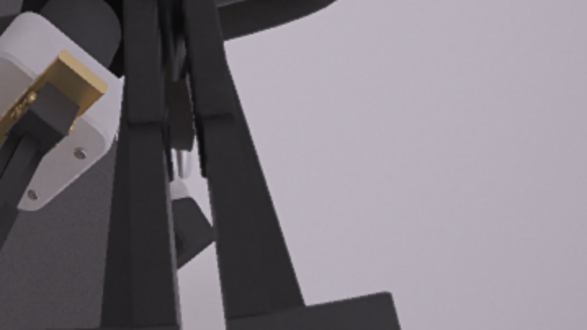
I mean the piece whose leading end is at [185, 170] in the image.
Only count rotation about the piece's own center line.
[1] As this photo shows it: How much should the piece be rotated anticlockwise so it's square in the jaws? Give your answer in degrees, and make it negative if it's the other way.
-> 17
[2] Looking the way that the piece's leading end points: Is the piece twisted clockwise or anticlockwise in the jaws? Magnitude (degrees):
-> Clockwise, 17°
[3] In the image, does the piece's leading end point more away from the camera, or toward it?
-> Away
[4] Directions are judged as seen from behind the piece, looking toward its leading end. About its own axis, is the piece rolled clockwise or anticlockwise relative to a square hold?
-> Clockwise
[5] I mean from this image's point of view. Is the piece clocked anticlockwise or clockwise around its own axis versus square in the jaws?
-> Clockwise
